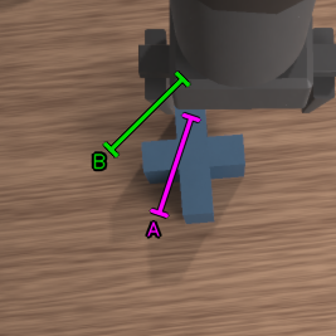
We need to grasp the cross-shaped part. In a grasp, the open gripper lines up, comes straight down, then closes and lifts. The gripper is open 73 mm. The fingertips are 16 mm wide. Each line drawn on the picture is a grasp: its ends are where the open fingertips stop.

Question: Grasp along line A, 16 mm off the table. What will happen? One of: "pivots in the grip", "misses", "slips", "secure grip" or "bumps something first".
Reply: bumps something first
